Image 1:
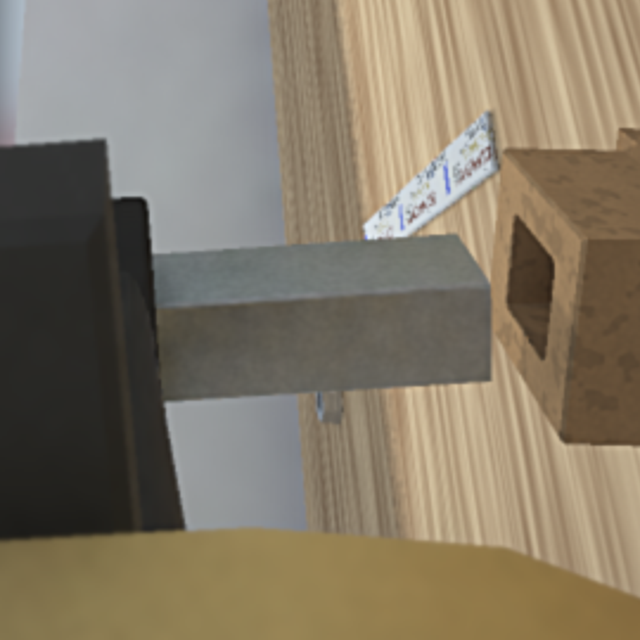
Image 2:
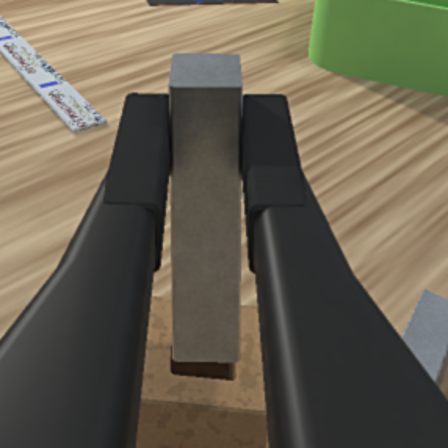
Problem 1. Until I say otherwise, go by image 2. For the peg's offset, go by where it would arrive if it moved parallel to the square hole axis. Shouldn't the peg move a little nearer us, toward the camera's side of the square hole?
No
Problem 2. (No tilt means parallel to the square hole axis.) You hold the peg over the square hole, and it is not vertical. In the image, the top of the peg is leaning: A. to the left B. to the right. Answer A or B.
A
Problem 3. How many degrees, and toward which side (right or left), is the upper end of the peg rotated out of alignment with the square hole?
5.6° to the left
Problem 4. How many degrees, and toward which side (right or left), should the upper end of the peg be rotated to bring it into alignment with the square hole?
5.6° to the right
